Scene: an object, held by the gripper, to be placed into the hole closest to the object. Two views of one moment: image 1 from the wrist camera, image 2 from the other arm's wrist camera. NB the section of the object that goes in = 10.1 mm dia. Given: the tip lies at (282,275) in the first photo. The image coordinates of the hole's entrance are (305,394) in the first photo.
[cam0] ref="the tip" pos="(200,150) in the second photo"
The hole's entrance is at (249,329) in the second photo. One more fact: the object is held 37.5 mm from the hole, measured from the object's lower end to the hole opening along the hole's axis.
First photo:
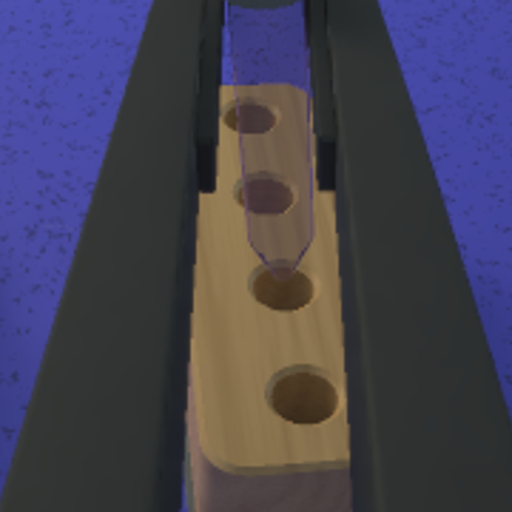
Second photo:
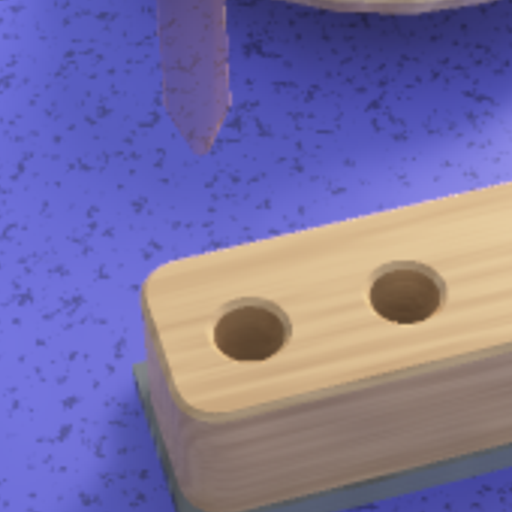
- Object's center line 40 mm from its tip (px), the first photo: (270,64)
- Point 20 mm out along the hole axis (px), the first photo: (315,323)
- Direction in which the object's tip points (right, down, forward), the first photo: [0.09, 0.85, 0.52]
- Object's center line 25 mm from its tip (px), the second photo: (191,16)
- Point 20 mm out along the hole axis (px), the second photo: (246,252)
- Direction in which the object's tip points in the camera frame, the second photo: [0.04, 0.65, 0.76]
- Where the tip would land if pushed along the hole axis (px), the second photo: (210,304)
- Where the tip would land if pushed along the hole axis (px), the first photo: (267,418)
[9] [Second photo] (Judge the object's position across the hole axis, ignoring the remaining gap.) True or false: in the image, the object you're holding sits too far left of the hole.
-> True
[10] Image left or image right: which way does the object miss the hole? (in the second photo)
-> Image left
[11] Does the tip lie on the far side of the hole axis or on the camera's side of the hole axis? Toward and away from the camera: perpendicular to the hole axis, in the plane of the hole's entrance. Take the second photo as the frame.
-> Far side
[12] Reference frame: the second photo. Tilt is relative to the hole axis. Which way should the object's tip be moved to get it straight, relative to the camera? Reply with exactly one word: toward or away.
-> away
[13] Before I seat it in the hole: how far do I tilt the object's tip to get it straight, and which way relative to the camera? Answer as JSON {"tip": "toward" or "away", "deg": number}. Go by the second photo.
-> {"tip": "away", "deg": 6}
